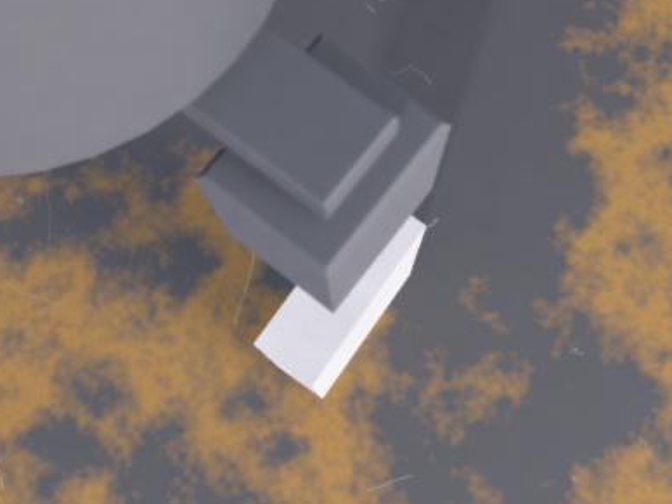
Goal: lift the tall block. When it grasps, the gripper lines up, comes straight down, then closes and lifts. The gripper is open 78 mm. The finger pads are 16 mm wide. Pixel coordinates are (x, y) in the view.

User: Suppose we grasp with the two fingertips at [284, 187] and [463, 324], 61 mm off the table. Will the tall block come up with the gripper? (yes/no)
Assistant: yes
